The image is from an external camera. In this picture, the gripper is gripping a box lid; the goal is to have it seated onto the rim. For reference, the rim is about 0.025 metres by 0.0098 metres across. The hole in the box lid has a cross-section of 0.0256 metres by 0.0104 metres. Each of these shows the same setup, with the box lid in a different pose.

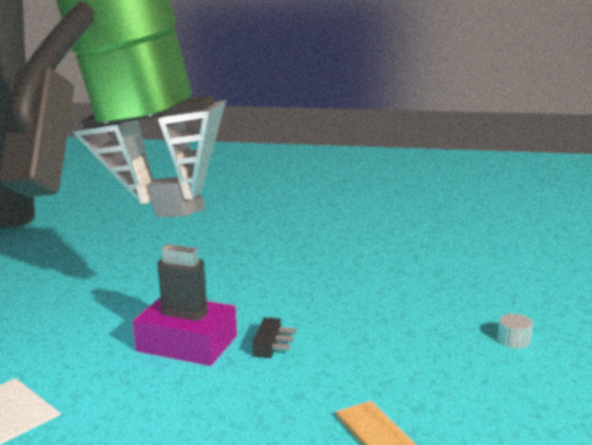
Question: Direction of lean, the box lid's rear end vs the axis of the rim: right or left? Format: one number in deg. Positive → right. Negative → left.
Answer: -11
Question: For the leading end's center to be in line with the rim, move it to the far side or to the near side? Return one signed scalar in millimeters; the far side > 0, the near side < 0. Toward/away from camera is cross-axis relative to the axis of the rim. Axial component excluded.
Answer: -6.2
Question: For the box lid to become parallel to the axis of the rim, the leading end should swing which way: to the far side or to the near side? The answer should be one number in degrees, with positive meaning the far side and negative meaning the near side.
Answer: 3
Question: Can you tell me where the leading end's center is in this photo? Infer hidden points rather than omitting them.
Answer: x=176, y=213
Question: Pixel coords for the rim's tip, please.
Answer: x=179, y=248
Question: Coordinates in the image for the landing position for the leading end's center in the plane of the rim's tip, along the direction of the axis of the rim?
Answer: x=178, y=245
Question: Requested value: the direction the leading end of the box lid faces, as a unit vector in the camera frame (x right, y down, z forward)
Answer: [0.22, 0.90, 0.38]
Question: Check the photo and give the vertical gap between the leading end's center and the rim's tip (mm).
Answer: 24.4 mm

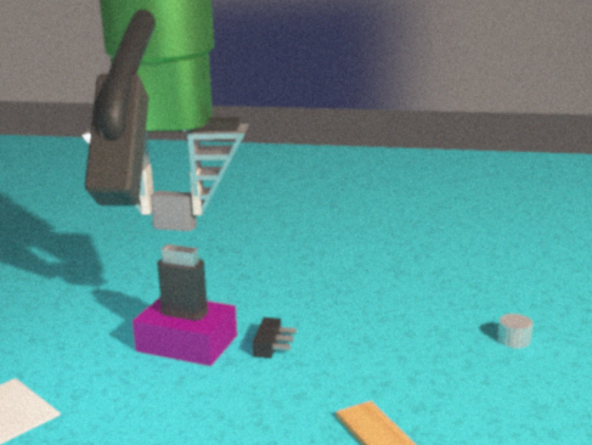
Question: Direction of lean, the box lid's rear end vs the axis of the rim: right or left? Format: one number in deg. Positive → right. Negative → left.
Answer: 1
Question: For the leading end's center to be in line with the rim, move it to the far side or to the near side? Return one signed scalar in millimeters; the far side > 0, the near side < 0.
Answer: -1.1
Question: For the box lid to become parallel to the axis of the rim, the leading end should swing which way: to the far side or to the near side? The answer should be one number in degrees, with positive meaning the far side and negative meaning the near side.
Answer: 6
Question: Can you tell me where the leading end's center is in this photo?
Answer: x=174, y=227
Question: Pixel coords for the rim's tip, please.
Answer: x=179, y=248
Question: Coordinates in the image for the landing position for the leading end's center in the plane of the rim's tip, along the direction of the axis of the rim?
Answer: x=176, y=248
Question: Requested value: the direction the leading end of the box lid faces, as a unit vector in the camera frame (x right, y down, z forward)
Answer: [0.02, 0.95, 0.32]
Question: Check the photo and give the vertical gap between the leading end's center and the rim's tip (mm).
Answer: 15.8 mm

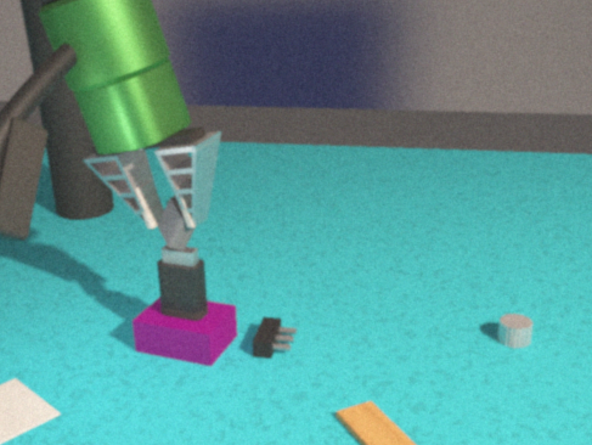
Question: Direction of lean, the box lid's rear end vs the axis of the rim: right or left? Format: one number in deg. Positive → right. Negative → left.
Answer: 27
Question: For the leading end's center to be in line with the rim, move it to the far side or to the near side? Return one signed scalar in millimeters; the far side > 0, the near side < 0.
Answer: -3.1
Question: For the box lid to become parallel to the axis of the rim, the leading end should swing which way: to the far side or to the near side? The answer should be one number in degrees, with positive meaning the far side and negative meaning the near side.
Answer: -7
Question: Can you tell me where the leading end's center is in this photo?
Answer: x=170, y=237
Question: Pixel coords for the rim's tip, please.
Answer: x=179, y=248
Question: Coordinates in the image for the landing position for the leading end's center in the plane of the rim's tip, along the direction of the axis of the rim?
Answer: x=171, y=247
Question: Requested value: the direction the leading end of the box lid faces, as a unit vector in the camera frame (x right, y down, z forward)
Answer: [-0.44, 0.80, 0.41]
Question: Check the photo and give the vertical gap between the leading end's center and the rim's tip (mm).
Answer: 7.8 mm

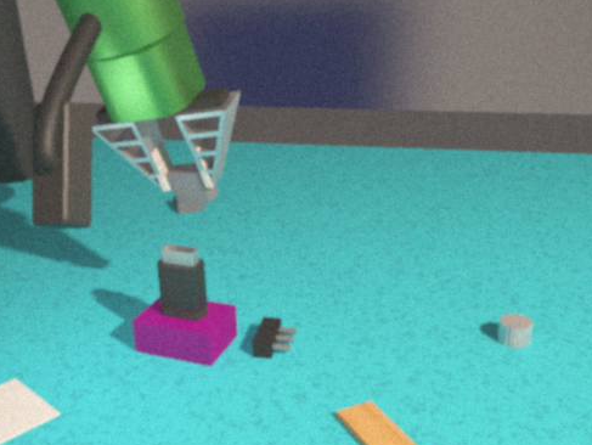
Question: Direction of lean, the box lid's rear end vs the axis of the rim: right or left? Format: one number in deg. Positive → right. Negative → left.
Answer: -16
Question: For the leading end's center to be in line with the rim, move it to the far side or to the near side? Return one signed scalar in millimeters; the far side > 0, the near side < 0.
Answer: -13.2
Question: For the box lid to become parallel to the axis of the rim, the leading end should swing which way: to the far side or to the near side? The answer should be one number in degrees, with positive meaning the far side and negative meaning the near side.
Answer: -9
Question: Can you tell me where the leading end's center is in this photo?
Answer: x=198, y=197
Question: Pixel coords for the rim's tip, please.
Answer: x=179, y=248
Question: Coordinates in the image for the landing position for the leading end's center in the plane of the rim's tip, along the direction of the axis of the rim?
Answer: x=201, y=239
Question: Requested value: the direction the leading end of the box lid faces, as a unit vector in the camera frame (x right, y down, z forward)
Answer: [0.29, 0.78, 0.56]
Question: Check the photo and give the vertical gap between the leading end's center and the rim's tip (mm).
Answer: 32.2 mm
